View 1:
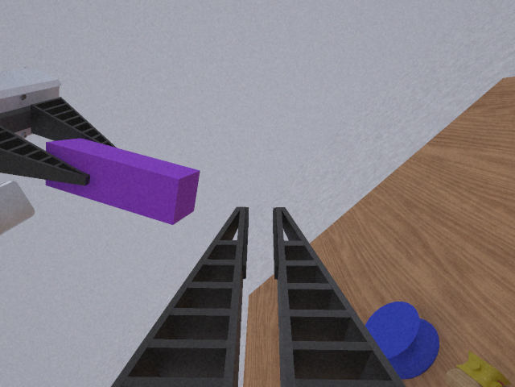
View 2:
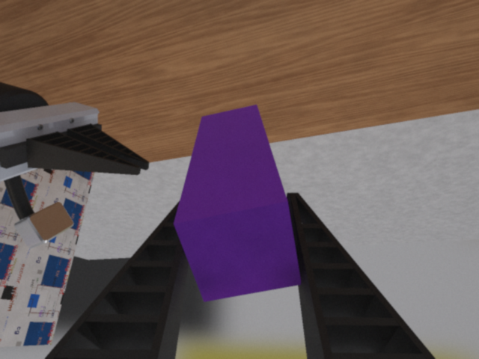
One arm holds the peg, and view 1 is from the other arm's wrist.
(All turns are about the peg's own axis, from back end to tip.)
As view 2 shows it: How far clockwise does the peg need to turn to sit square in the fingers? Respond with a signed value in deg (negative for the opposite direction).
+12
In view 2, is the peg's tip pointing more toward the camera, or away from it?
away
